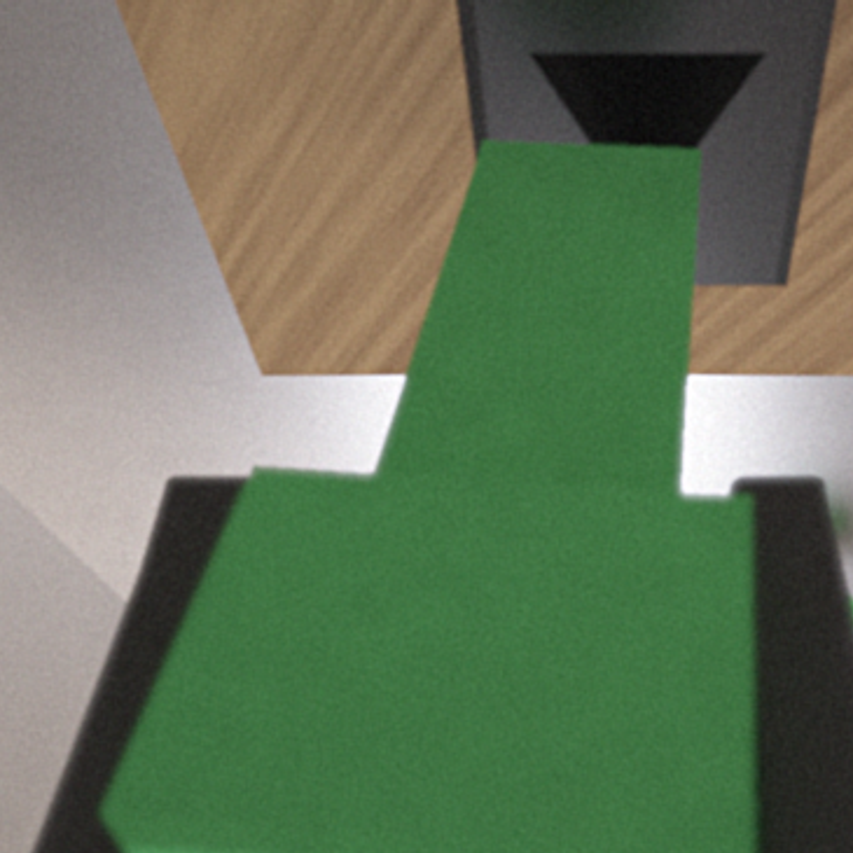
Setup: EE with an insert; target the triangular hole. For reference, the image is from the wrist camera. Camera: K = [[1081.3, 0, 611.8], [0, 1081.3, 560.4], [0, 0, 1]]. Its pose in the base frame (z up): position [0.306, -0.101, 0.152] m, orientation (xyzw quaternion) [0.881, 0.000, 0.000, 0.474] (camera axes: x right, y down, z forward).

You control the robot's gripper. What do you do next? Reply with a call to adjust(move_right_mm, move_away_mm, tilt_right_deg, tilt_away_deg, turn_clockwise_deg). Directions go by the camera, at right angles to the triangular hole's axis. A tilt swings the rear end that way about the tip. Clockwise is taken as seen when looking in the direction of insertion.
adjust(5.5, -2.8, 5, 9, 0)
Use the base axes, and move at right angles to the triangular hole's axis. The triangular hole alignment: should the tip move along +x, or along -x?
+x
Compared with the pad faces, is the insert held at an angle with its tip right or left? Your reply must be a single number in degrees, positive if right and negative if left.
+5
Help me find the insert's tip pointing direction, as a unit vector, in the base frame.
[0.08, -0.15, -0.99]
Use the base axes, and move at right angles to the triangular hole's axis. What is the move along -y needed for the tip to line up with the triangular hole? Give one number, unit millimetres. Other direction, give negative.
-2.8
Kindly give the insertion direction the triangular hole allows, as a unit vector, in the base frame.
[0.00, 0.00, -1.00]
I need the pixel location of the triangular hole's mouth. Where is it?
(645, 114)
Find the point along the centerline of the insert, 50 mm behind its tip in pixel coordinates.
(524, 580)
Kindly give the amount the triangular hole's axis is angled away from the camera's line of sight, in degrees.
34 degrees
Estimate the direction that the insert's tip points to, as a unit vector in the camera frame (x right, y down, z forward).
[0.08, -0.74, 0.67]
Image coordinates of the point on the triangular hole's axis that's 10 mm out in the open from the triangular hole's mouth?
(647, 176)
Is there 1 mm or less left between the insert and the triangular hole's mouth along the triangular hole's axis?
No
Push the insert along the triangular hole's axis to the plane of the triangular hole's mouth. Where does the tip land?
(593, 139)
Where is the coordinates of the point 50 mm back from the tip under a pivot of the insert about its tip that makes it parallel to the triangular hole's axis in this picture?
(585, 642)
